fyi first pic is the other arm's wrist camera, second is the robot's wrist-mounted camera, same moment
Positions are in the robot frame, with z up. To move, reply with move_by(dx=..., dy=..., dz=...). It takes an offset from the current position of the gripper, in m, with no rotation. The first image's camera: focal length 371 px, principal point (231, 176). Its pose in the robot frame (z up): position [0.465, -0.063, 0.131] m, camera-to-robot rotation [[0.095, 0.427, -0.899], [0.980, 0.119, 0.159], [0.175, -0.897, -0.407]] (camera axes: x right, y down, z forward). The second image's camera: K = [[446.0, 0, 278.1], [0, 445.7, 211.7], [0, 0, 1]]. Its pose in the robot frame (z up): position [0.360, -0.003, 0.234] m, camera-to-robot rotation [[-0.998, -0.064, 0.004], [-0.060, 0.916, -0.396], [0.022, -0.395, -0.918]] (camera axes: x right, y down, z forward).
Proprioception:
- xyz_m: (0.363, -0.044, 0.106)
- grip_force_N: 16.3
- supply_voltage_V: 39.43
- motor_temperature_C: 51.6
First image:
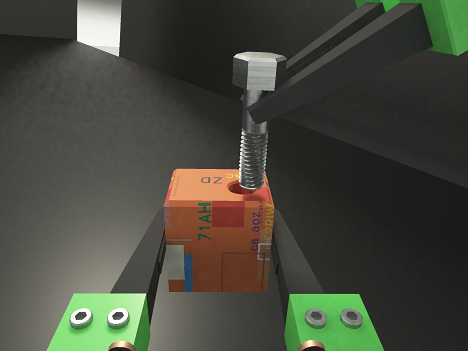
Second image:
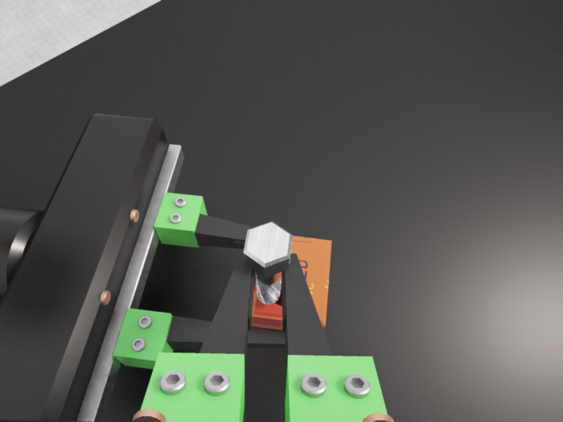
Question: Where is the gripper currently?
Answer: (0.363, -0.044, 0.106)
